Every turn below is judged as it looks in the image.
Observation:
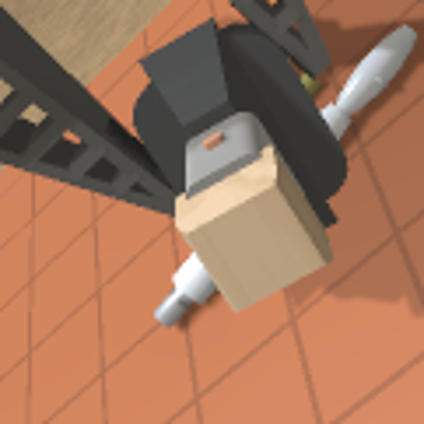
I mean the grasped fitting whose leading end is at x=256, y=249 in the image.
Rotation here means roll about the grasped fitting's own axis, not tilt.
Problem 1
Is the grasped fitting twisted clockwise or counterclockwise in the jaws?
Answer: clockwise
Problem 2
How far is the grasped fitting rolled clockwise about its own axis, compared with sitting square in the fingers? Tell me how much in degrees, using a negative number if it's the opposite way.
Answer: 16
